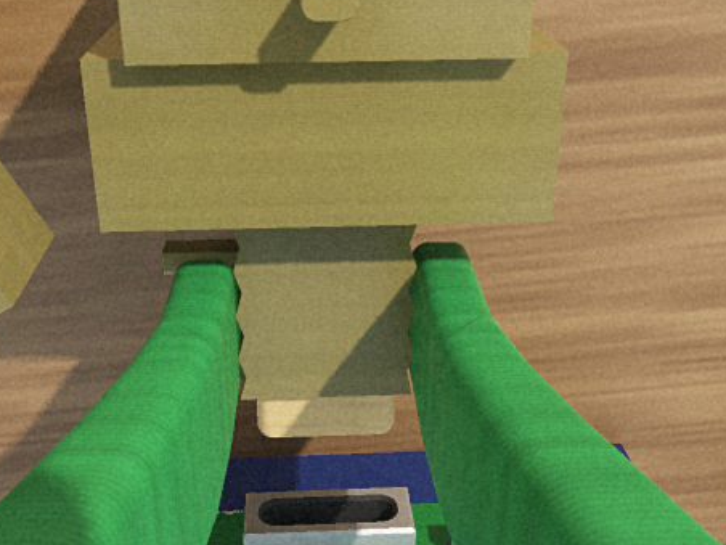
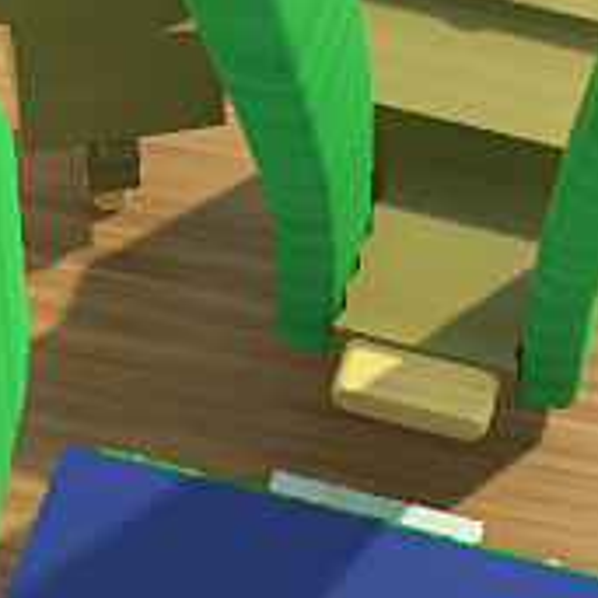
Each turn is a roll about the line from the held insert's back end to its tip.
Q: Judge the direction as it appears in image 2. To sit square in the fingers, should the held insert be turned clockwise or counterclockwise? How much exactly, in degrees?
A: 1 degree counterclockwise
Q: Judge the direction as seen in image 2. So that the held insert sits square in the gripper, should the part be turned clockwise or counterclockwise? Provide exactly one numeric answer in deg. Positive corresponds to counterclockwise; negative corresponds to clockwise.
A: 1
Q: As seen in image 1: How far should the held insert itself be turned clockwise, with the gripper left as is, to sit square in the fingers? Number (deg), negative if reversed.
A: 1
